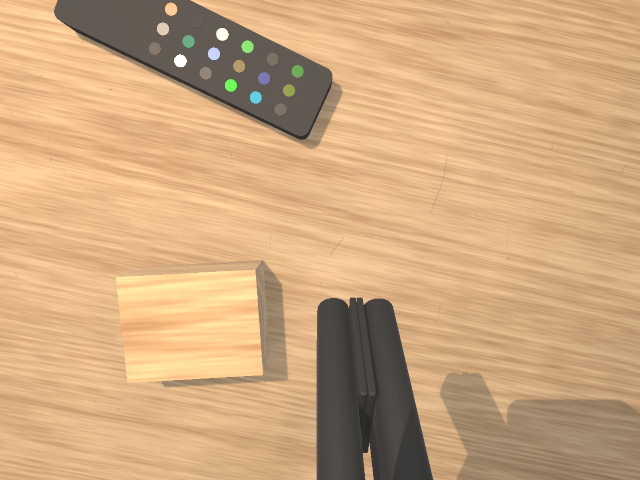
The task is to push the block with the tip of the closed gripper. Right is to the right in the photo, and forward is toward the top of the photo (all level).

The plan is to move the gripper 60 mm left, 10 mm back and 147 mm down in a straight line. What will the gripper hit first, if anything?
The block
